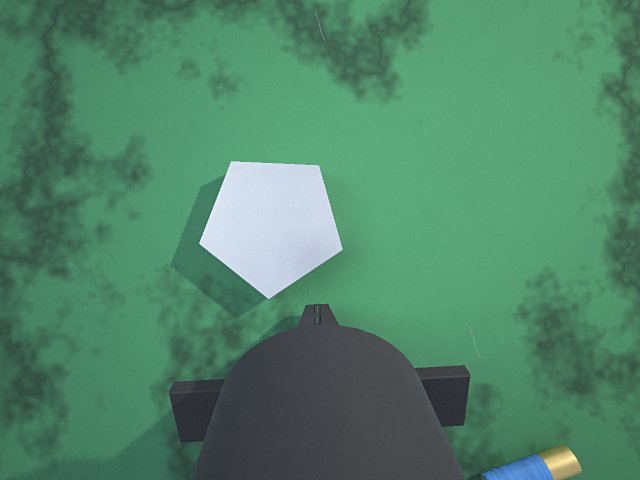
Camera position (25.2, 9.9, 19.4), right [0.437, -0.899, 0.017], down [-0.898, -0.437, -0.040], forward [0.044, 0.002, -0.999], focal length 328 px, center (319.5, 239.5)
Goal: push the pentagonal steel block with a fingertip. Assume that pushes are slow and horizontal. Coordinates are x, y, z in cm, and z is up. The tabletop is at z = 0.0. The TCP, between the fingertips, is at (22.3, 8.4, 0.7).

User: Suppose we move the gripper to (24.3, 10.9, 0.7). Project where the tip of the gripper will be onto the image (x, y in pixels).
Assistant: (292, 259)

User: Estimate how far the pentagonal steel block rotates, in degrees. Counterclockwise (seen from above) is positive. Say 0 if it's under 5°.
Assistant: 0

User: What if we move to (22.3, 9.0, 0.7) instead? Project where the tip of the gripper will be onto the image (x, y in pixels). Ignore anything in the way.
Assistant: (307, 305)

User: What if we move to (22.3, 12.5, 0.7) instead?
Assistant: (251, 278)

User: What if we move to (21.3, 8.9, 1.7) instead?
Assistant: (299, 326)
